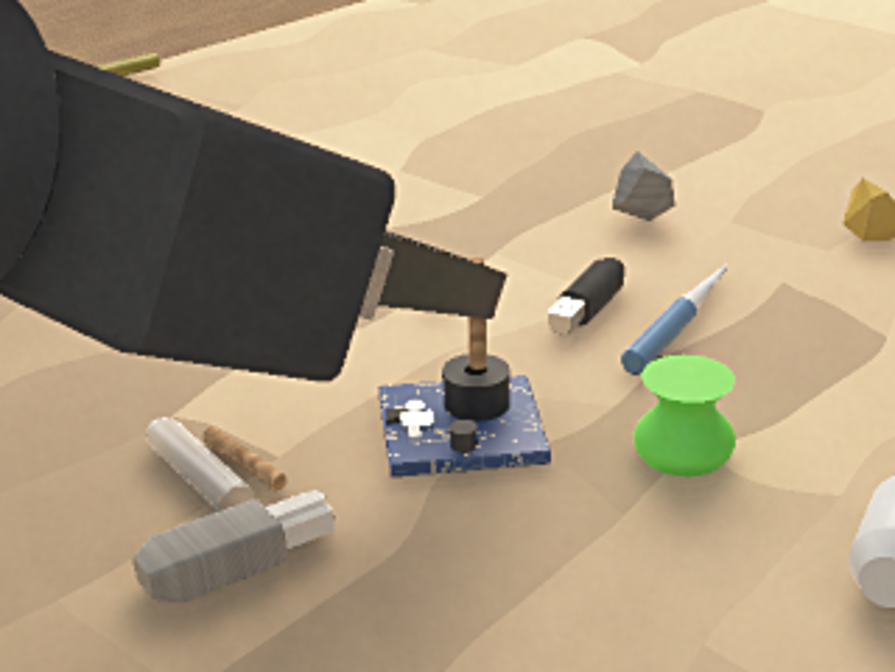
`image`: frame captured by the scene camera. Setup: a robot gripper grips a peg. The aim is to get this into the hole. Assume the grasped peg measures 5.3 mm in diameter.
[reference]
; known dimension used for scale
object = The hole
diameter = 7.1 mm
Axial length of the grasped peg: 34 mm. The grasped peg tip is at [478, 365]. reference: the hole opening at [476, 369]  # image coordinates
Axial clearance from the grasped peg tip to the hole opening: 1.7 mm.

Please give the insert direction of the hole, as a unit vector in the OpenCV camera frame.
[-0.06, 0.81, 0.59]

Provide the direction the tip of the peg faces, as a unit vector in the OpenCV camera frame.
[-0.07, 0.81, 0.58]

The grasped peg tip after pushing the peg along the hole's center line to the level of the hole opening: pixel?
[478, 370]

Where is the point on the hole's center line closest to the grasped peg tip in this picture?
[475, 364]

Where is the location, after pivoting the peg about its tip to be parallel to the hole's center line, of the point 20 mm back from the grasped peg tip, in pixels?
[476, 305]
